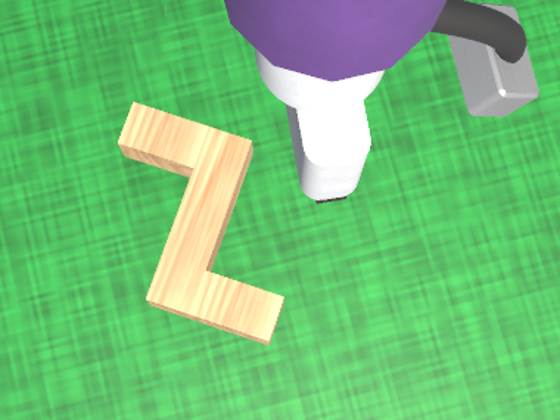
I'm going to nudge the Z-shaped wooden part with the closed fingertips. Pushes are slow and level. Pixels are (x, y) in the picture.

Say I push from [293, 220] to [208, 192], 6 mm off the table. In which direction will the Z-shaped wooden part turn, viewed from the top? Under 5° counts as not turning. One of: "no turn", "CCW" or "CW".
CCW
